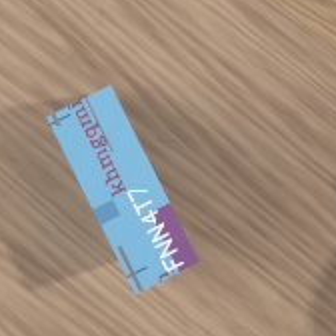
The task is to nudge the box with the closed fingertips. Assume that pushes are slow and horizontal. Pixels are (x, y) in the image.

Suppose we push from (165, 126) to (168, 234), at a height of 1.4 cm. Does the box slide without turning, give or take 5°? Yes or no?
No
